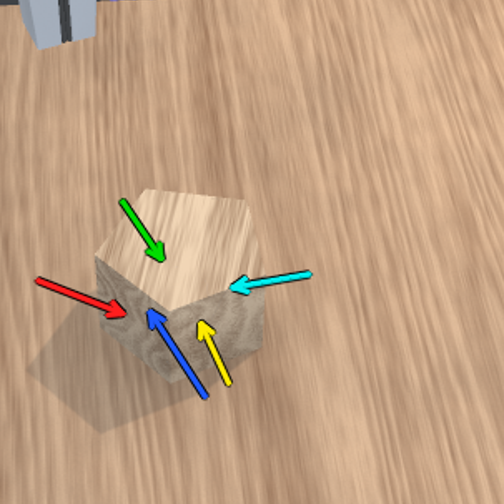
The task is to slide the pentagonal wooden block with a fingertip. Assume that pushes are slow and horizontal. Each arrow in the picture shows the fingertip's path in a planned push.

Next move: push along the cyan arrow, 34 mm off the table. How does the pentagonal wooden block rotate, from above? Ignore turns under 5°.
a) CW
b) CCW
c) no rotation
a
